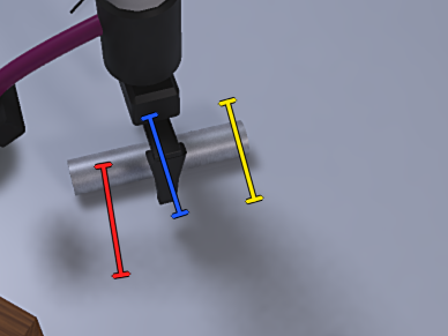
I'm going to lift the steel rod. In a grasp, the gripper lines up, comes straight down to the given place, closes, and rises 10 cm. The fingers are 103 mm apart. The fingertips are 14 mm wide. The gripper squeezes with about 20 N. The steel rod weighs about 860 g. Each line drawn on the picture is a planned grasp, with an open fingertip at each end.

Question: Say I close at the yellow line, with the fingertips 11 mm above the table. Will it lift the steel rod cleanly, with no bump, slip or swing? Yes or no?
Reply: No
